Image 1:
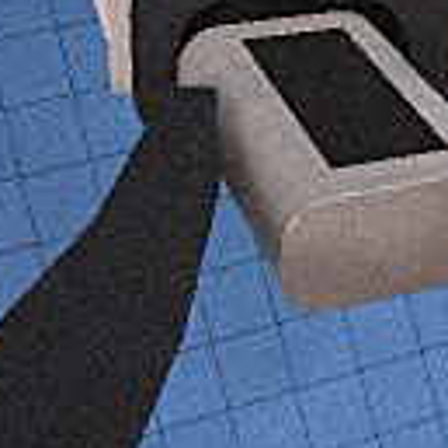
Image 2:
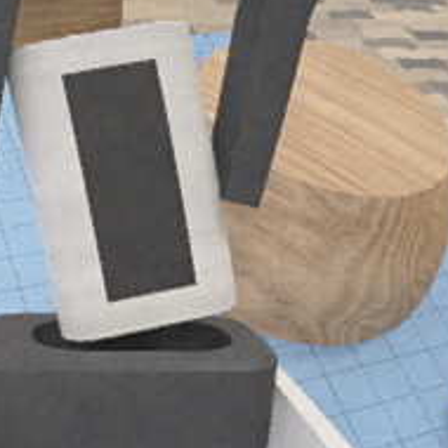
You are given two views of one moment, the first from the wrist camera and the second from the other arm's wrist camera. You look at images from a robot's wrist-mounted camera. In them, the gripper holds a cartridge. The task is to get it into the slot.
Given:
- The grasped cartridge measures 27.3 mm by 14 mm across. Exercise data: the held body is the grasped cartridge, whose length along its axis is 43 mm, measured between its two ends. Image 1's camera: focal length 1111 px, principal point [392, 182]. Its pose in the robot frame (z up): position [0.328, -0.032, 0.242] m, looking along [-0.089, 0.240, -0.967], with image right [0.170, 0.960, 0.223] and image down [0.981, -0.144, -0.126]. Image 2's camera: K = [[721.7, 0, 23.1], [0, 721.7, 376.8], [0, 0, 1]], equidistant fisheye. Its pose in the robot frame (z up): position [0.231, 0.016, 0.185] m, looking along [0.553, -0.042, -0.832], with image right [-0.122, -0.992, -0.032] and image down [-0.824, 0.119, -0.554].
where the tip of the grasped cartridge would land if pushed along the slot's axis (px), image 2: [147, 334]
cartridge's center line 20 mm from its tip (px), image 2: [125, 188]
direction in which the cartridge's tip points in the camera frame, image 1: [-0.38, -0.49, 0.78]

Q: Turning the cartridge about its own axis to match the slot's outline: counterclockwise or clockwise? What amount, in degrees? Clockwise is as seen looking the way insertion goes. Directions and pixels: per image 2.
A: clockwise, 2°
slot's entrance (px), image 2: [132, 334]
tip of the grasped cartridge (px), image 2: [148, 316]
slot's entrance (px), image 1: [295, 61]
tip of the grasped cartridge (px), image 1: [280, 67]

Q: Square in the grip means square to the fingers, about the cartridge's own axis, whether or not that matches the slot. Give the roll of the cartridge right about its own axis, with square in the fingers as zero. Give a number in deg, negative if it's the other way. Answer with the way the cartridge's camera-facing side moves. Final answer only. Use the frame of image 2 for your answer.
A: -1
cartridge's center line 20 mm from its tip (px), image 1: [332, 138]

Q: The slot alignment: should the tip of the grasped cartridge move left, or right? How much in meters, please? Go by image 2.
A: left, 0.0024 m

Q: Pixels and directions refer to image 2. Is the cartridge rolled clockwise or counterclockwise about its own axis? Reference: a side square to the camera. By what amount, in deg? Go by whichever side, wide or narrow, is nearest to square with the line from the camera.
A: counterclockwise, 9°
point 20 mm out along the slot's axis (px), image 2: [137, 205]
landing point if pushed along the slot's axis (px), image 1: [278, 58]

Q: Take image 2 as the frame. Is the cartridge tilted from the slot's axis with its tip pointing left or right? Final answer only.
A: right

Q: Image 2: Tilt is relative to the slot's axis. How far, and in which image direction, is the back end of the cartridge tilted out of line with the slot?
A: 12° to the left
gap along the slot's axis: 0.0030 m
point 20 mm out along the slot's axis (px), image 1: [314, 129]

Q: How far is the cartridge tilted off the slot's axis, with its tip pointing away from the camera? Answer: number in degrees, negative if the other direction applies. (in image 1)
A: -4

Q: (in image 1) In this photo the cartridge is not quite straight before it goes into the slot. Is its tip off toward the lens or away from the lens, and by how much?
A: Toward the lens, 4°
